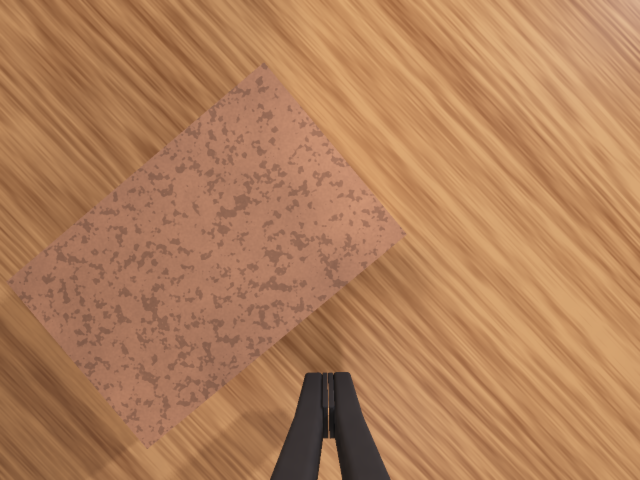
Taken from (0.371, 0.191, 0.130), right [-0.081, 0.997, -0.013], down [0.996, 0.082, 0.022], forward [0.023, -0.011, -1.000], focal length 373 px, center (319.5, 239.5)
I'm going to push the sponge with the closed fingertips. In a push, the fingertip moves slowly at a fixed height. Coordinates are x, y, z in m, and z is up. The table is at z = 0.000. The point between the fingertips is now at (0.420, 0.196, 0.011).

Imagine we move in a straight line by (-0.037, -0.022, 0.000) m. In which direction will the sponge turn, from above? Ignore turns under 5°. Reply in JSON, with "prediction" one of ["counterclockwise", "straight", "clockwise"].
{"prediction": "counterclockwise"}

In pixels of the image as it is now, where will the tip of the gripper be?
(269, 266)

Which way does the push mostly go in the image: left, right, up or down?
up

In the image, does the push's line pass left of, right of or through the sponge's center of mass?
Right of it

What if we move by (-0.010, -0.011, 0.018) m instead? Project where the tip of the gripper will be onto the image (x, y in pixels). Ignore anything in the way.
(292, 375)

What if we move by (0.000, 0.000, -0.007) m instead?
(327, 378)
